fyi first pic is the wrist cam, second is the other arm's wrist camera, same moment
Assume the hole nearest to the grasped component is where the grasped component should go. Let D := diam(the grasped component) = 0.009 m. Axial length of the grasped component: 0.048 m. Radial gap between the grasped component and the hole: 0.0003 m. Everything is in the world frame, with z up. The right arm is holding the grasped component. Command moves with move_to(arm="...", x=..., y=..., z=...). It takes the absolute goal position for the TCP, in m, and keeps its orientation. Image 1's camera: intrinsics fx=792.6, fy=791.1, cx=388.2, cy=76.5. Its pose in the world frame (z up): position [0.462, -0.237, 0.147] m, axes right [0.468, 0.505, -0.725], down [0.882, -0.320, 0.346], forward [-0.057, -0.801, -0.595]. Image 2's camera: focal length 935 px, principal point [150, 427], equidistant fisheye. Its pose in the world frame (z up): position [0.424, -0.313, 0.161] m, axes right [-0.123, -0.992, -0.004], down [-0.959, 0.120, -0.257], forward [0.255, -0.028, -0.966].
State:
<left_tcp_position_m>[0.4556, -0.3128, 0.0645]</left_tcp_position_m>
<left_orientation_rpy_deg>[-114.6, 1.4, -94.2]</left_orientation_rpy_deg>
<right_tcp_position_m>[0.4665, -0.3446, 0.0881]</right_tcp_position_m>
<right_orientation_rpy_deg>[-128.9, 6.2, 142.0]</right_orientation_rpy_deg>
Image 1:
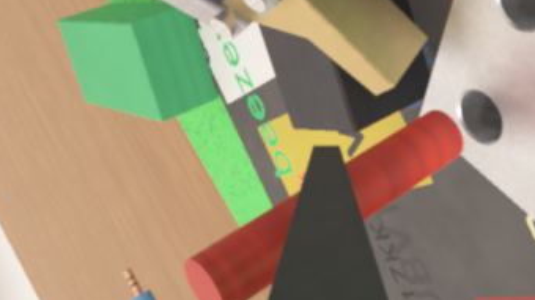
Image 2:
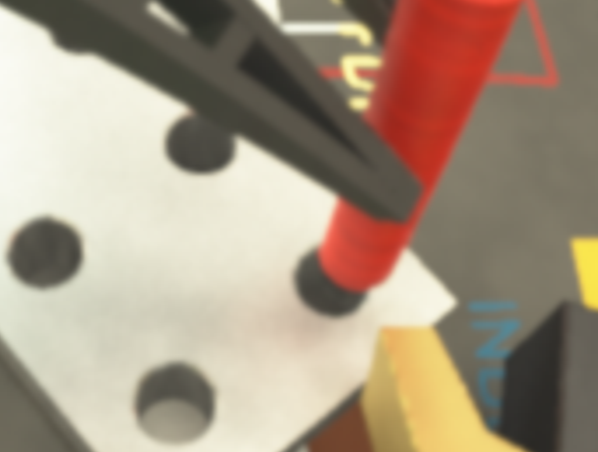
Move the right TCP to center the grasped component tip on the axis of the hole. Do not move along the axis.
move_to(arm="right", x=0.4670, y=-0.3430, z=0.0881)
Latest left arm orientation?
[-114.6, 1.4, -94.2]
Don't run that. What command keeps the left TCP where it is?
move_to(arm="left", x=0.4556, y=-0.3128, z=0.0645)
